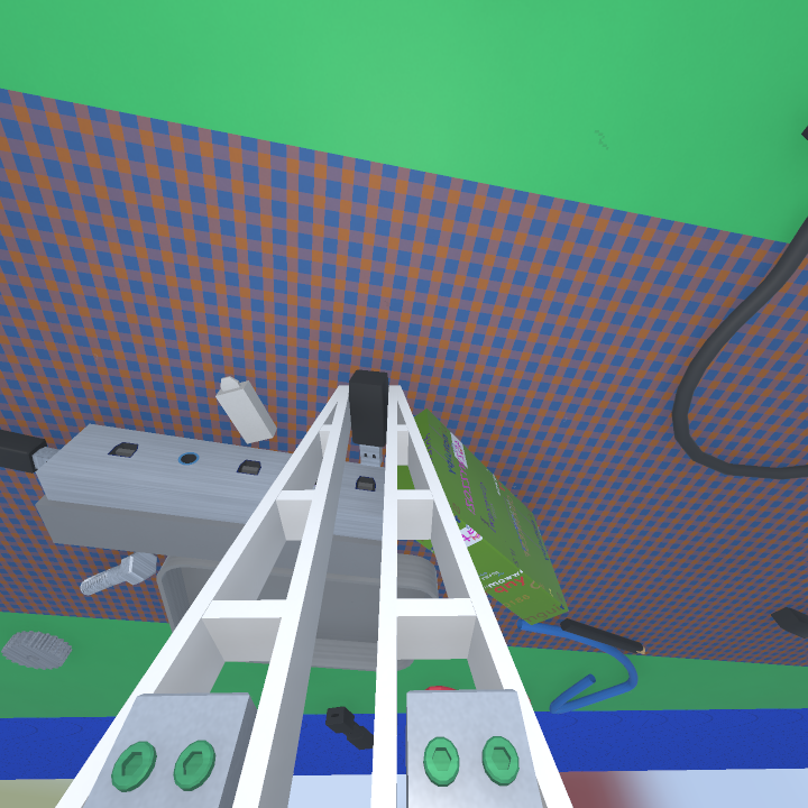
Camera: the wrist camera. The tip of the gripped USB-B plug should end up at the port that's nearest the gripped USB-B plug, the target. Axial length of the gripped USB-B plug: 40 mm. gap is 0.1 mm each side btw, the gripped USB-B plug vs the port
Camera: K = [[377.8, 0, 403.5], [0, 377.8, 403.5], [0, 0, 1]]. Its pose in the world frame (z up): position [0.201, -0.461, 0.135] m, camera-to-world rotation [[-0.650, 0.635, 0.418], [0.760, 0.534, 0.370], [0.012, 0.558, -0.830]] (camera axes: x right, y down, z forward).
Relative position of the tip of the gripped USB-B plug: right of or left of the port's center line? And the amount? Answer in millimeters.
Right, 0.7 mm

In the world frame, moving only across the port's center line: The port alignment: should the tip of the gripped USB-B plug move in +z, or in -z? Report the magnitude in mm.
-z, 2.4 mm

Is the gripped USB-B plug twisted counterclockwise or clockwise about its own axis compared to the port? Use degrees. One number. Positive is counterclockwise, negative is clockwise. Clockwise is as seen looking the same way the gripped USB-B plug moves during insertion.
-12

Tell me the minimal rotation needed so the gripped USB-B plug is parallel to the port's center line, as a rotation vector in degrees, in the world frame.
[0, 1, -12]

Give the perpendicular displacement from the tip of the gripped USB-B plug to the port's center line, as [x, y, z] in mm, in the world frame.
[0.2, -0.5, -2.4]

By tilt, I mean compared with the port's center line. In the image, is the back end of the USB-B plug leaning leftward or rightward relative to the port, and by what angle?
Leftward, 12°

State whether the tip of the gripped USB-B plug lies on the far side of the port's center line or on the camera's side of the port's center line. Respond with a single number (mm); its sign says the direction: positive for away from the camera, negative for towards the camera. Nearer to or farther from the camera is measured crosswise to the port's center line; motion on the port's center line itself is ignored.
-2.3

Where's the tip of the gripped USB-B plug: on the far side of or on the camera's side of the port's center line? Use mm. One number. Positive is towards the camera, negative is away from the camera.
+2.3
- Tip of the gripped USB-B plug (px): (372, 460)
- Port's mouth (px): (365, 483)
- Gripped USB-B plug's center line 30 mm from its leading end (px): (369, 400)
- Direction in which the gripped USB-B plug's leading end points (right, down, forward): [-0.01, 0.84, 0.55]
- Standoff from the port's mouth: 16.4 mm
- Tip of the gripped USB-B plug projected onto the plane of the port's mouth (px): (366, 487)
